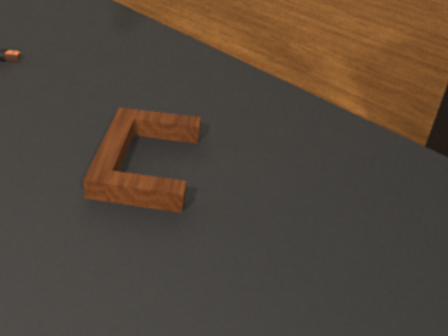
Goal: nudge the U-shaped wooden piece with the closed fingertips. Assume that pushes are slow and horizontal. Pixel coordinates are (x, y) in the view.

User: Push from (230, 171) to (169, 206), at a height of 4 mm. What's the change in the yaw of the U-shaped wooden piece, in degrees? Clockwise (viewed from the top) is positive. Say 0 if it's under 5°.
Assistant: 15

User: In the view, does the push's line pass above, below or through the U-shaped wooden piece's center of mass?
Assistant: Below it

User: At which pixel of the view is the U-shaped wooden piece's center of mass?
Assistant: (135, 153)

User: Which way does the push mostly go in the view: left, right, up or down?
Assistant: left
